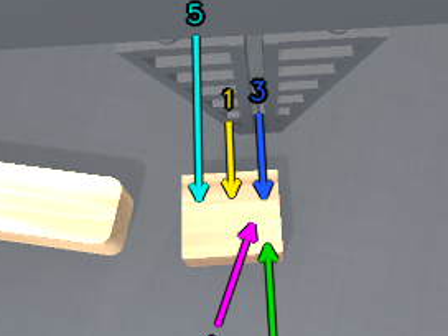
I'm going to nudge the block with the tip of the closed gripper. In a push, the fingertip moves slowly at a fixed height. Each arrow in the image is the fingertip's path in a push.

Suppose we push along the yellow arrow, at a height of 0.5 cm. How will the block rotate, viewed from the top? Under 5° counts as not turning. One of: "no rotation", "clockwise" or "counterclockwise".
no rotation
